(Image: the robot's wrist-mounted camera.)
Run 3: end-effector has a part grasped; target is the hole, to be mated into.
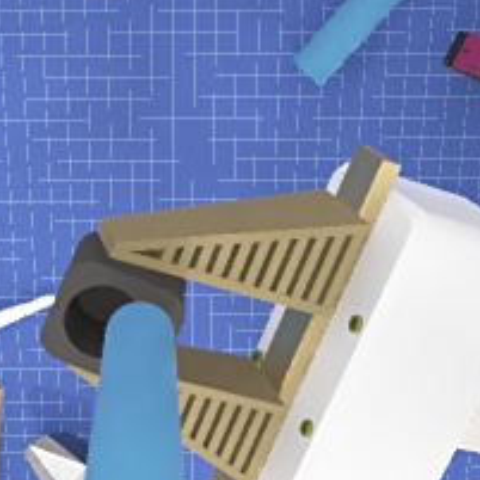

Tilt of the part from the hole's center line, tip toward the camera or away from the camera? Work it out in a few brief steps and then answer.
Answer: Tip at (140, 334)
50 mm back along its center line: (136, 422)
If it were straight, that would be at (126, 432)
The difference has a component of 11.2 px toward the camera
At about 4.68 px/mm, that's 11.2 / 4.68 = 2.4 mm
Its rear end leans asin(2.4 / 50) = 3° that way, so its tip points away from the camera
So: away

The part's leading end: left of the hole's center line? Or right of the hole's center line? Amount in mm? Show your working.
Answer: Tip at (140, 334), hole at (102, 322)
Gap along the axis ≈ 5.5 mm
Pushed straight in, it lands at (141, 326)
Its miss has a component of 38.4 px right
Scale that way ≈ 3.98 px/mm
Offset = 38.4 / 3.98 = 9.6 mm
So: right, 9.6 mm

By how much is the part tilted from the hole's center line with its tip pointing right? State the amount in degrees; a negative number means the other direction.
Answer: -2

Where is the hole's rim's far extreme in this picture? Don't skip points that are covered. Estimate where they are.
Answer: (96, 358)

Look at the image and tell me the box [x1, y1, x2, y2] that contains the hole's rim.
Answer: [63, 285, 142, 358]

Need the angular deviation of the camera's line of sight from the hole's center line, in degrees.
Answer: 22°

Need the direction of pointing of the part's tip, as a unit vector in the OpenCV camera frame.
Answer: [-0.01, -0.26, 0.97]
